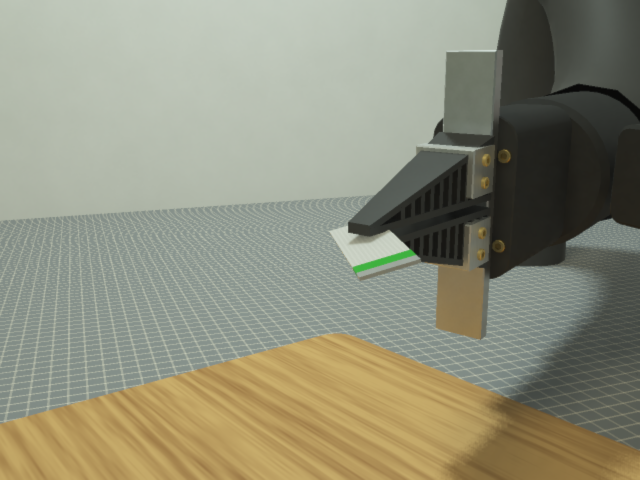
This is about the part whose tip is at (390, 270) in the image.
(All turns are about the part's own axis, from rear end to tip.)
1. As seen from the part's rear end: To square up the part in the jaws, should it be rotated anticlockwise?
Yes
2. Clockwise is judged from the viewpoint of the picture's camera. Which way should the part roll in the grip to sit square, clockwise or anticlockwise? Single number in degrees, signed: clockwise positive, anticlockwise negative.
+14.5
